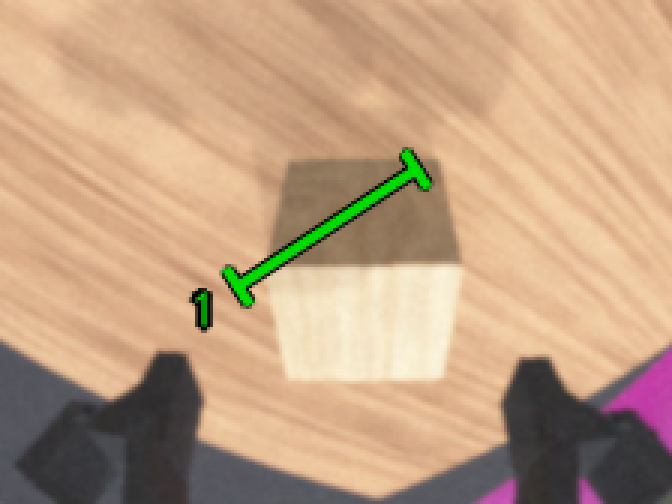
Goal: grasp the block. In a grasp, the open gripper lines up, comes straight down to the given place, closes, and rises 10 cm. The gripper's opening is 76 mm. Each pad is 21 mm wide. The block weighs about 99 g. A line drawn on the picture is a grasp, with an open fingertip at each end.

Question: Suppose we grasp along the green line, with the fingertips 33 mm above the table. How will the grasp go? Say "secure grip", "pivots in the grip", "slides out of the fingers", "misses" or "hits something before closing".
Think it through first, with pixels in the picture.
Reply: Open fingertips: [238, 286] and [415, 169]
Way in: clear.
The fingers overlap it by 22 mm from their tips.
They meet a corner or a slope.
That's too steep for friction to hold.
Answer: slides out of the fingers
